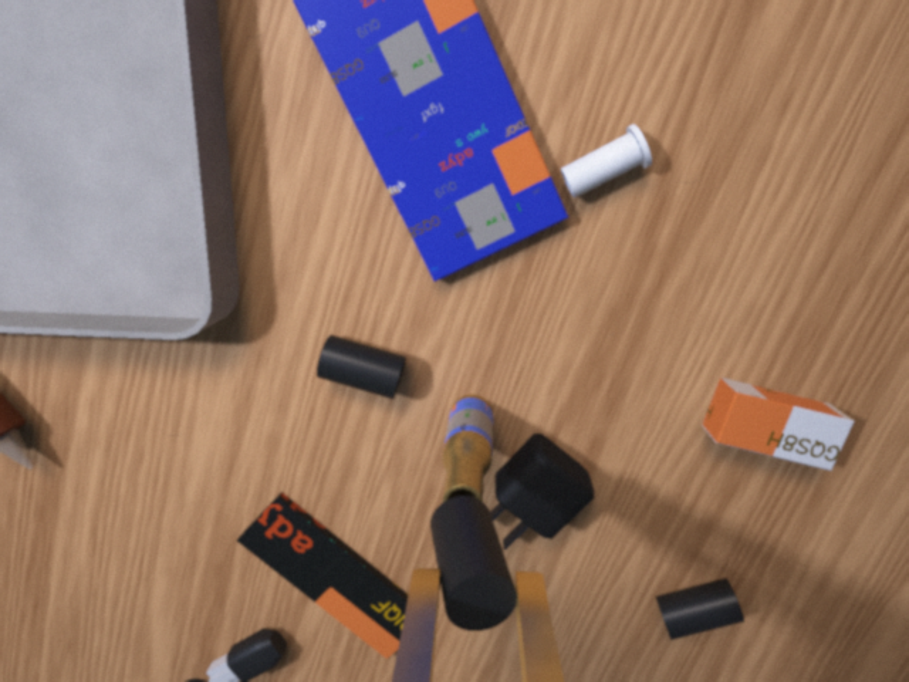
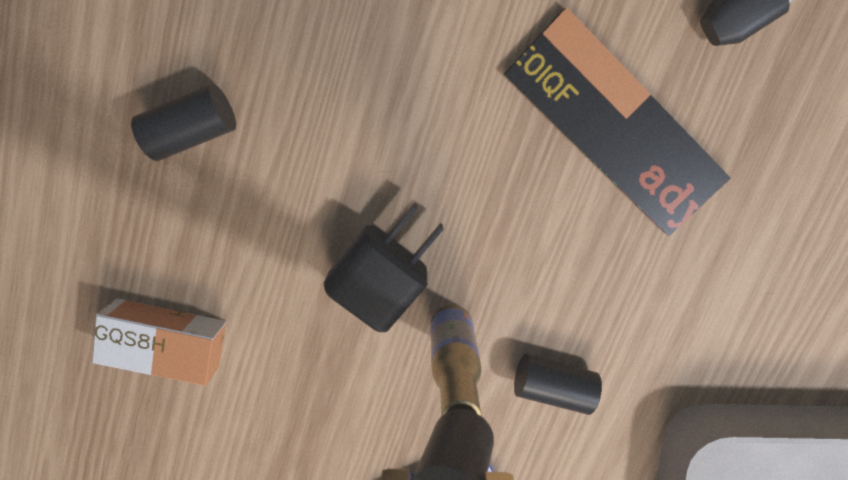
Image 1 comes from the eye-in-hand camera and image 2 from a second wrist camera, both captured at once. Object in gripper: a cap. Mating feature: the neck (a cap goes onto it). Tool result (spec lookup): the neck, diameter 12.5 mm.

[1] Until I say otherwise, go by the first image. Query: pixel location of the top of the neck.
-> (462, 503)
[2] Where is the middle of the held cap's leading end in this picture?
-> (460, 521)
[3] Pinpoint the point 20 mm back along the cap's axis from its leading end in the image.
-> (473, 569)
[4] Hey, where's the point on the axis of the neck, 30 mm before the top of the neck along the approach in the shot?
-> (456, 565)
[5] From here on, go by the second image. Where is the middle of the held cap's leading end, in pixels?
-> (463, 437)
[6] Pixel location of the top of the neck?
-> (461, 417)
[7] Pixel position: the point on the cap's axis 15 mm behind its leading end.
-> (454, 464)
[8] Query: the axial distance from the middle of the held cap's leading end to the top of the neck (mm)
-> 9.8
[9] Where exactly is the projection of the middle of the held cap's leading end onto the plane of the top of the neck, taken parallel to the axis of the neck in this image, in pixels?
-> (461, 418)
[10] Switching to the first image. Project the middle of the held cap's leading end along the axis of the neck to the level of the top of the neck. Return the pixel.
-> (462, 503)
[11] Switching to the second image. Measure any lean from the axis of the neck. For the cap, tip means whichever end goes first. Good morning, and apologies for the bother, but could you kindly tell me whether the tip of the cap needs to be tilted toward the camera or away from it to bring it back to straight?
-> Toward
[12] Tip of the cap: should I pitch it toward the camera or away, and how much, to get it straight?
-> Toward, 7°
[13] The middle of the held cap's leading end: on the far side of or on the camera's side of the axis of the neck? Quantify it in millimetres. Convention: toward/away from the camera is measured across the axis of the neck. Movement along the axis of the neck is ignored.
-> 0.1 mm to the far side
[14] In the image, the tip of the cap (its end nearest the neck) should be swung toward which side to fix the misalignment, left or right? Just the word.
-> left
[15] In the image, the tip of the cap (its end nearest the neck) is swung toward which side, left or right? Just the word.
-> right
